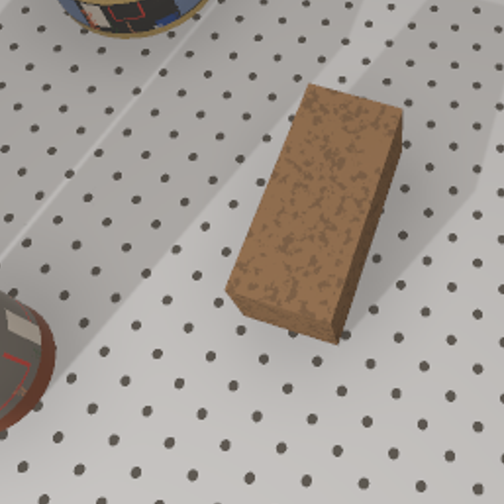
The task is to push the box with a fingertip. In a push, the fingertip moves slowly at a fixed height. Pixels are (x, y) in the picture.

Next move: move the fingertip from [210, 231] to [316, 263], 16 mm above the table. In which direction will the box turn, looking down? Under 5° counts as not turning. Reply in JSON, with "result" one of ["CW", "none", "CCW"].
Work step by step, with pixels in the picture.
In the picture, it goes mostly right.
The center of mass is at [323, 212]. Projected to the push's height, it's at [324, 217].
The push's line passes below the center of mass.
Pushing right, below the center of mass, turns it counterclockwise.
Answer: {"result": "CCW"}
